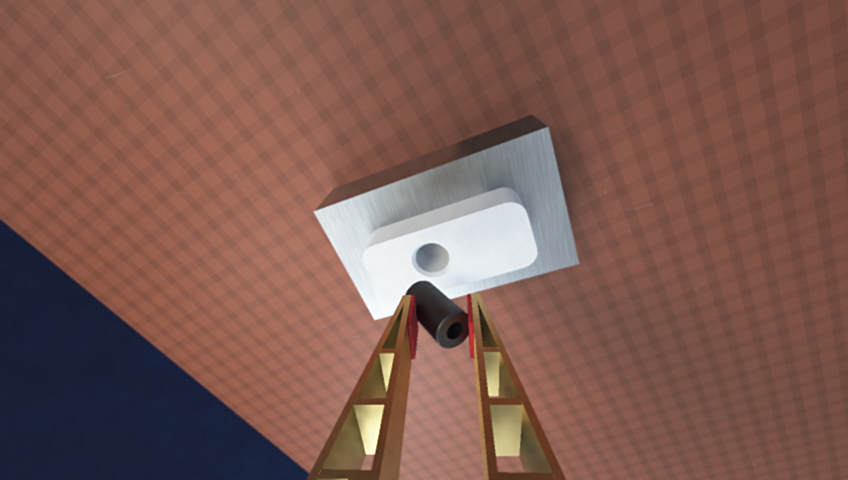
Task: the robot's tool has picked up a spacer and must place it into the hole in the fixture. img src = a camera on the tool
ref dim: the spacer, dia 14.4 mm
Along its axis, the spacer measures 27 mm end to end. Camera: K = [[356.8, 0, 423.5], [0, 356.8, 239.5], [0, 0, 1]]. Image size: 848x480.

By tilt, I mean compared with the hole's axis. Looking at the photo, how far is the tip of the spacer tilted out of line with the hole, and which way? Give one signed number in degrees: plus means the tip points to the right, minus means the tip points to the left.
-30°
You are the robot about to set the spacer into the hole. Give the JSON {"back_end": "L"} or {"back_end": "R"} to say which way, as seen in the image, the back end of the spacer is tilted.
{"back_end": "R"}
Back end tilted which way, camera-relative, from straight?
Toward the camera.
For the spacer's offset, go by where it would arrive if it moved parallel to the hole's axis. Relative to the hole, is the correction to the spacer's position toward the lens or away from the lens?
Toward the lens
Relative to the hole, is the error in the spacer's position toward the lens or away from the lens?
Away from the lens
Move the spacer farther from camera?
No
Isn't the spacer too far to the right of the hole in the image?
No
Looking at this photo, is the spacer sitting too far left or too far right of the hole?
It's sitting too far left.
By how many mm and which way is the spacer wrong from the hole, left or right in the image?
3.6 mm left
